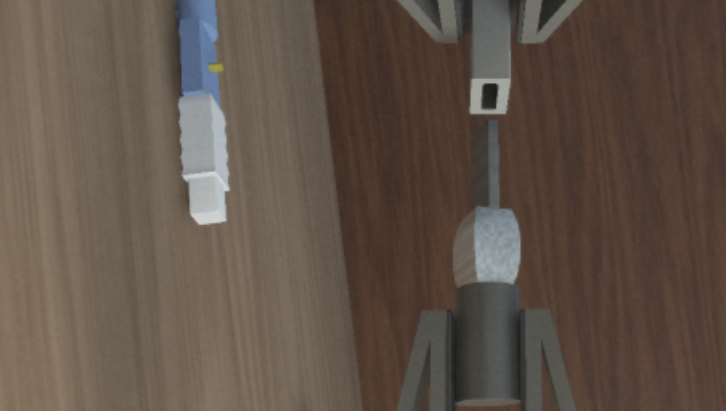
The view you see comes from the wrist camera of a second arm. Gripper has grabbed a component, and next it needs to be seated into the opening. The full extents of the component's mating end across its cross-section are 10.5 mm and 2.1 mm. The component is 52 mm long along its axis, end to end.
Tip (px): [483, 130]
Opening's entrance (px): [489, 97]
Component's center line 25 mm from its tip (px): [485, 256]
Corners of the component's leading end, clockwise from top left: [487, 118], [497, 120], [479, 140], [470, 139]
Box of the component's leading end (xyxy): [470, 118, 497, 140]
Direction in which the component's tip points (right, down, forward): [-0.02, -0.99, 0.17]
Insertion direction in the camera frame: [-0.01, -0.99, 0.16]
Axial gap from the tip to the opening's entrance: 8.4 mm
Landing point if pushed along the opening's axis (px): [483, 88]
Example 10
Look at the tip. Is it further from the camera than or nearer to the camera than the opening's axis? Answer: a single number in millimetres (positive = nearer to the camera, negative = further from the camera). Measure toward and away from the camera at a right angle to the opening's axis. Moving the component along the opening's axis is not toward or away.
3.7
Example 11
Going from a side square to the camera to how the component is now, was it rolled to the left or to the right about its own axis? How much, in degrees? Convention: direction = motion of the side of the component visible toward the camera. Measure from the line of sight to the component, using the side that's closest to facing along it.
19 degrees right
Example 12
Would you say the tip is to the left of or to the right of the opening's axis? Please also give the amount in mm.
1.2 mm left
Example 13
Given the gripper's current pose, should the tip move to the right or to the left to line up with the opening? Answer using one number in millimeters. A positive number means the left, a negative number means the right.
-1.2
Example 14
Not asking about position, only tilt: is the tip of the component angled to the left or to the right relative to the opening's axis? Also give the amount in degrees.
1 degree left
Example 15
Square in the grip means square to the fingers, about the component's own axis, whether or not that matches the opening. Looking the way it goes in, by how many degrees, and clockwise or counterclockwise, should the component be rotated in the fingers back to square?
It should be rotated 22° counterclockwise back to square.
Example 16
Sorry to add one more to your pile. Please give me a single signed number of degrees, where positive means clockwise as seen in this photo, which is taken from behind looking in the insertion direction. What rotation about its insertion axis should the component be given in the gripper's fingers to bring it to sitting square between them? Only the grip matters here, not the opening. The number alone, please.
-22
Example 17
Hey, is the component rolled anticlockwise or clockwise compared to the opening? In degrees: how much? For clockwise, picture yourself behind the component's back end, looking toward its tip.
17 degrees clockwise
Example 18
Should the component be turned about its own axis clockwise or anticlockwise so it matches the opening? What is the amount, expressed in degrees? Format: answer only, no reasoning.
17 degrees anticlockwise
